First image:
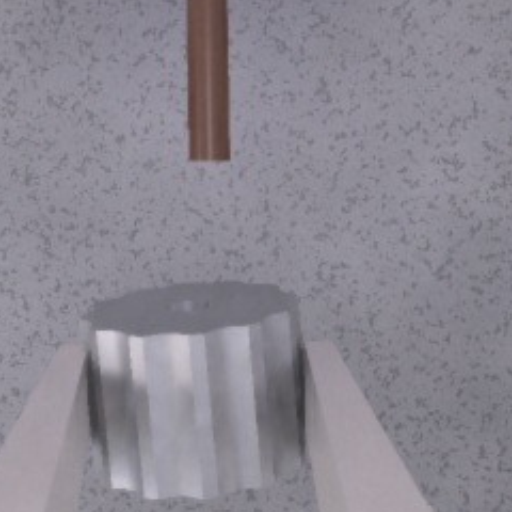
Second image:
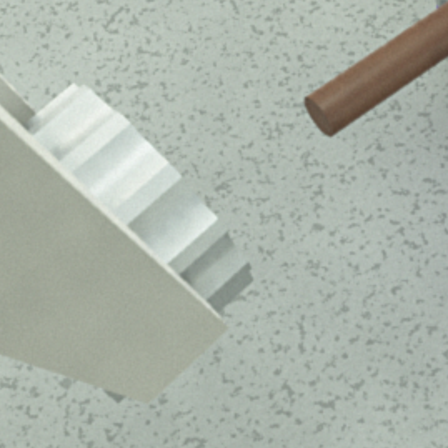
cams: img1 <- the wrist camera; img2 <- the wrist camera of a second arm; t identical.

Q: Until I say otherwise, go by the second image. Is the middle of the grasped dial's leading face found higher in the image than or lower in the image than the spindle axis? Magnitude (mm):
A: Higher, 3.2 mm
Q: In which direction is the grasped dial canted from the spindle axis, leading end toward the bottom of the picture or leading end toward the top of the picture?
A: Up
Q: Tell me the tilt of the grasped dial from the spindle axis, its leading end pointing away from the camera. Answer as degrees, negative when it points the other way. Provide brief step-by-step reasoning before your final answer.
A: If it were straight, the grasped dial would be seen about 80° from end-on
It's seen about 83° from end-on
Its tail end leans 83 - 80 = 3° further from the camera, so its leading end points nearer to the camera
Answer: -3
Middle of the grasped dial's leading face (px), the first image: [188, 306]
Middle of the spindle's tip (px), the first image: [209, 161]
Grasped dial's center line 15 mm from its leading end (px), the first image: [199, 418]
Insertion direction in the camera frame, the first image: [-0.02, -1.00, 0.01]
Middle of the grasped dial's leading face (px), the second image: [165, 184]
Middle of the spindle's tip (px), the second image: [318, 117]
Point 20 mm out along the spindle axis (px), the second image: [174, 215]
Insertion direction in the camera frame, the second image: [0.76, -0.59, 0.29]
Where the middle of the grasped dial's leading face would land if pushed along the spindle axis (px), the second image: [300, 94]
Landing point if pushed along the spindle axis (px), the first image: [186, 161]
